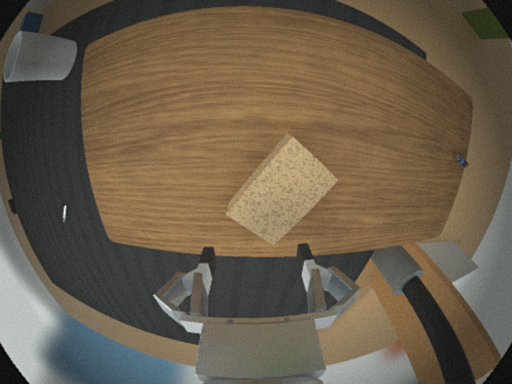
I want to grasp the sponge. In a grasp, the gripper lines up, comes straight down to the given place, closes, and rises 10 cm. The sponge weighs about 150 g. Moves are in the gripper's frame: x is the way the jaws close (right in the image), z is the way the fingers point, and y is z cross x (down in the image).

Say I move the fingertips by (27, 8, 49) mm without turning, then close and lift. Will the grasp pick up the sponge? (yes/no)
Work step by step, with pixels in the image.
Open fingertips: (244, 232) and (308, 228)
Their height above the table: 10 mm
Way in: clear.
The fingers overlap it by 18 mm from their tips.
They meet a corner or a slope.
That's too steep for friction to hold.
Answer: no
